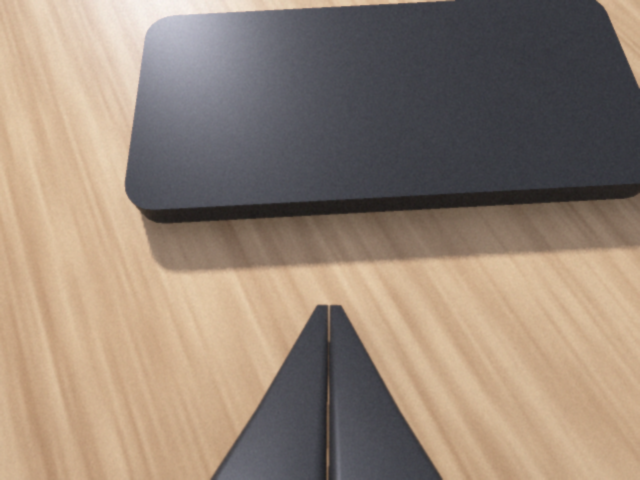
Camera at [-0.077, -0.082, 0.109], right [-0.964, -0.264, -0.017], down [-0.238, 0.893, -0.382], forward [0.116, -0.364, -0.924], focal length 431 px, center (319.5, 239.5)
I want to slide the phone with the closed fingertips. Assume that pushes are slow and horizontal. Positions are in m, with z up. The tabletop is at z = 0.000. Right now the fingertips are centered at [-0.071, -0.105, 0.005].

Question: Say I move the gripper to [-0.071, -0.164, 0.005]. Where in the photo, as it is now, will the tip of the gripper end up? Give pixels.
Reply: [381, 123]

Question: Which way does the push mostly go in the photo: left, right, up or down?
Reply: up

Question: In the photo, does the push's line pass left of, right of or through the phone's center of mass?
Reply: Through it

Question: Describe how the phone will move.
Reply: It slides along with almost no turn.

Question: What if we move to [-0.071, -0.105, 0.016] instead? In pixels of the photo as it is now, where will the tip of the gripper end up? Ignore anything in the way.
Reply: [329, 301]
